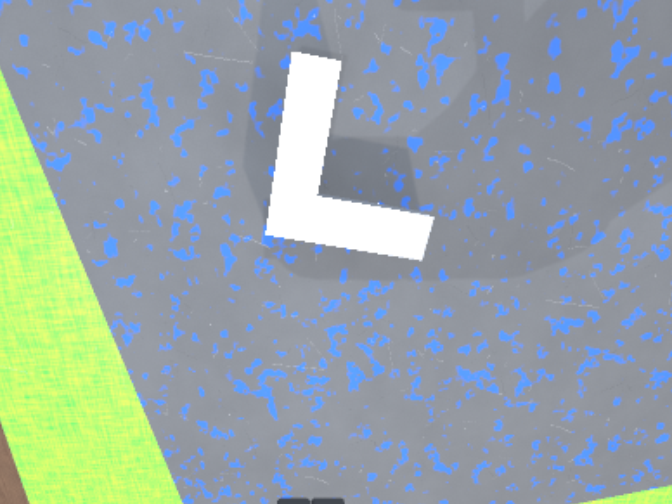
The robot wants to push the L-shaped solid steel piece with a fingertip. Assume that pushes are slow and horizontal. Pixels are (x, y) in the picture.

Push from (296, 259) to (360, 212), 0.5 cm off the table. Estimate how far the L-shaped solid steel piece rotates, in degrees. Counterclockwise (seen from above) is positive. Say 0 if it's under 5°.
18
